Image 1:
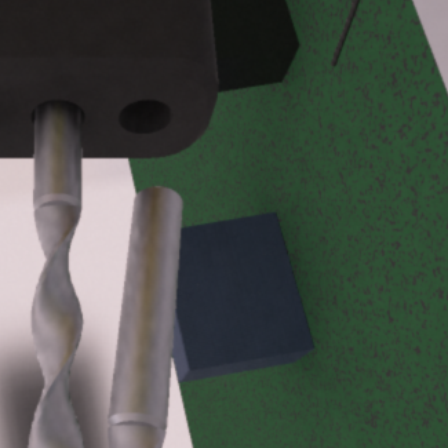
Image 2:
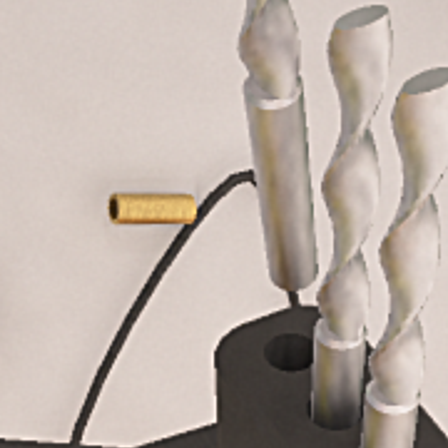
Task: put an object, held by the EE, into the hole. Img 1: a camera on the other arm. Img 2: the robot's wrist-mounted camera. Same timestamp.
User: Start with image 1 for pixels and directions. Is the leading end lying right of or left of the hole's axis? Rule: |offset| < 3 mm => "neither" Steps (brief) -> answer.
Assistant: Leading end at [158, 199], hole at [145, 117]
Gap along the axis ≈ 12.3 mm
Pushed straight in, it lands at [154, 121]
Its miss has a component of 8.5 px right
Scale that way ≈ 7.37 px/mm
Offset = 8.5 / 7.37 = 1.2 mm
Answer: neither
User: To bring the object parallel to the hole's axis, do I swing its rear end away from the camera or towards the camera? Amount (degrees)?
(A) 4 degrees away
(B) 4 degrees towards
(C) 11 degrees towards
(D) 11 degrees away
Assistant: D
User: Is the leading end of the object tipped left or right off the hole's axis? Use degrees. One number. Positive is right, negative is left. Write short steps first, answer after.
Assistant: Leading end at [158, 199]
30 mm back along its center line: [138, 409]
If it were straight, that would be at [171, 426]
The difference has a component of 30.8 px left
At about 9.01 px/mm, that's 30.8 / 9.01 = 3.4 mm
Its rear end leans asin(3.4 / 30) = 7° that way, so its leading end points right
Answer: 7
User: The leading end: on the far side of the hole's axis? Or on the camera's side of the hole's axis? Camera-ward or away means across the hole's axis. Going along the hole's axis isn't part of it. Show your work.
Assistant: Image 1: leading end at [158, 199], hole at [145, 117]
Image 2: leading end at [293, 274], hole at [291, 352]
Let g be the gap along the axis, d the offset away from image 1's camera, and s the offset to the right in image 1
s ≈ 1.1 mm
In image 1 it looks 10.5 mm out along the axis: 0.8 g + 0.6 d = 10.5
In image 2 it looks 0.1 mm across the axis (right is positive): 0.78 d - 0.62 s = 0.1
Solving: g = 12.4 mm, d = 1.0 mm
Answer: Far side
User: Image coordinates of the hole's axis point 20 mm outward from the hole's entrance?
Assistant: [152, 249]
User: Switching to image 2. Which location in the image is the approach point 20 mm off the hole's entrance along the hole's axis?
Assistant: [293, 233]
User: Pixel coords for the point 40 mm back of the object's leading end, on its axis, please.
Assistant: [265, 24]
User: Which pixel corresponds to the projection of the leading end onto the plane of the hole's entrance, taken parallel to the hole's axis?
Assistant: [292, 344]
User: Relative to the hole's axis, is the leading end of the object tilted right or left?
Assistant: Right
